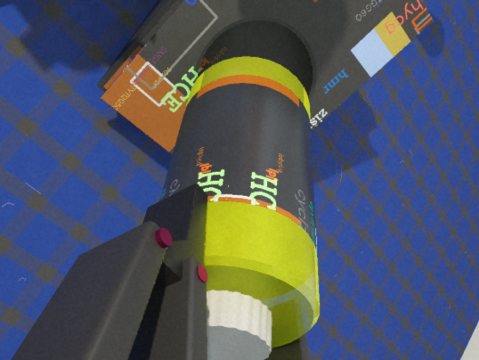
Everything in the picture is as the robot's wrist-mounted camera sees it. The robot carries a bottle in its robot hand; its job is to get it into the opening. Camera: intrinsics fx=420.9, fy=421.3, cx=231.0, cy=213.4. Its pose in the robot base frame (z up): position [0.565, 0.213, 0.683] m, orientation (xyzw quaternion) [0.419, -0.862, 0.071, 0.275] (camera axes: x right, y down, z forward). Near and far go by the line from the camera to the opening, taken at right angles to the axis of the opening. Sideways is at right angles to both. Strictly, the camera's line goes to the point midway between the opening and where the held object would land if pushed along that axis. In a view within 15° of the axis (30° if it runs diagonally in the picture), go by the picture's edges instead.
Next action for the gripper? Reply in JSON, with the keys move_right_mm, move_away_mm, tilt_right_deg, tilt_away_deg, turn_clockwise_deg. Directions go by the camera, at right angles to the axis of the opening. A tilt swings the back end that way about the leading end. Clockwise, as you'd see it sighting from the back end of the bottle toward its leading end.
{"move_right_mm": 10.6, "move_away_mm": -2.7, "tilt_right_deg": 19, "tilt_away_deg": -5, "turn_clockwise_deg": 0}

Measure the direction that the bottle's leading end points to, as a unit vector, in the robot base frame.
[0.26, -0.77, -0.58]

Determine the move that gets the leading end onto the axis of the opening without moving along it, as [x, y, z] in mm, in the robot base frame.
[2.8, -8.5, 6.2]

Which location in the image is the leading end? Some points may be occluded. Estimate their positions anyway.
(248, 111)

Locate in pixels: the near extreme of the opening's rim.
(226, 31)

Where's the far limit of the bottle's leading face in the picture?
(273, 150)

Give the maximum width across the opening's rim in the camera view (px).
122

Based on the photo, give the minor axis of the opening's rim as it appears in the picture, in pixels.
112

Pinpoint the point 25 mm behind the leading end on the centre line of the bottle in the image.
(244, 142)

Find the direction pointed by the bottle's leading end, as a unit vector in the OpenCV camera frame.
[0.09, -0.75, 0.65]

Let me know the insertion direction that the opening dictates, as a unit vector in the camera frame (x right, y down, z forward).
[-0.16, -0.57, 0.81]

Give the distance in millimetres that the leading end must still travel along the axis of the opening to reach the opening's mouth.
19 mm

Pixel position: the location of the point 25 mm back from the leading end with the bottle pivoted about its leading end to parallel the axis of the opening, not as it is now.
(258, 130)

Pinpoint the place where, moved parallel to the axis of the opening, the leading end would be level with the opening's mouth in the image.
(242, 98)

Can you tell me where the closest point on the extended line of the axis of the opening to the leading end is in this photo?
(263, 96)
